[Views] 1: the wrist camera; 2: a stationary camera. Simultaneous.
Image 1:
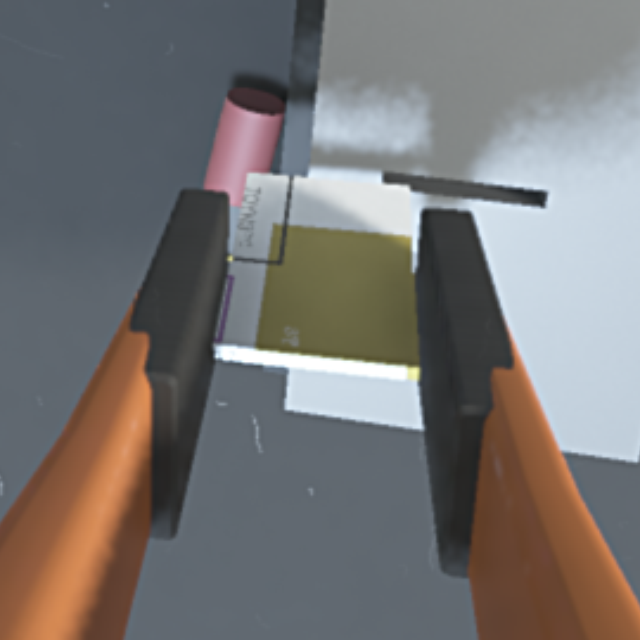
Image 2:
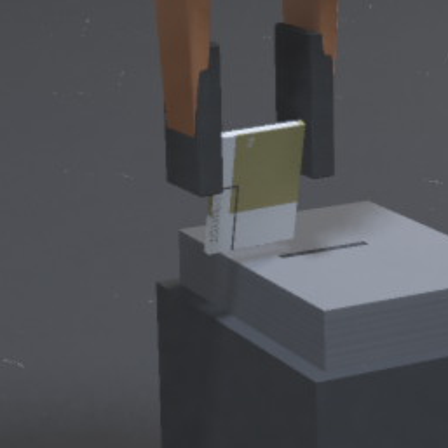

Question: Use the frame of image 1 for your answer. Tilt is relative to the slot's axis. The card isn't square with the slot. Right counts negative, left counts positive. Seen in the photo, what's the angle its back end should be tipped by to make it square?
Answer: -3°

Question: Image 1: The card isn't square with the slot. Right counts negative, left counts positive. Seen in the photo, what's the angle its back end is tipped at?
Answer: 3°

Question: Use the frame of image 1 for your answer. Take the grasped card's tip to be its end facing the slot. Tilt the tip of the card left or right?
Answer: Left

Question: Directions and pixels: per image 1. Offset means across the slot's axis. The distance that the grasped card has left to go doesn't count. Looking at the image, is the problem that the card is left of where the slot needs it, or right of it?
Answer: It's left of it.

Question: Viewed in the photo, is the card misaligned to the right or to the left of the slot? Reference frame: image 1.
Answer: Left

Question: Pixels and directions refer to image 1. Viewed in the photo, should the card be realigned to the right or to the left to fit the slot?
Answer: Right

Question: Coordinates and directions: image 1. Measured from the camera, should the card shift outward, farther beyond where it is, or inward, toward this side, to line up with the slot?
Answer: Outward

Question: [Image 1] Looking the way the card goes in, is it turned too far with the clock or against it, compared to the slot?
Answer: Against it

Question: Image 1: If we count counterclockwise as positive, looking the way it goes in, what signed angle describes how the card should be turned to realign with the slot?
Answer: -3°

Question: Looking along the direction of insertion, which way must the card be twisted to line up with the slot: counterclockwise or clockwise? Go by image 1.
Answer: clockwise

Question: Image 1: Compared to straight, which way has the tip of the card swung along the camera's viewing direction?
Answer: Toward the camera
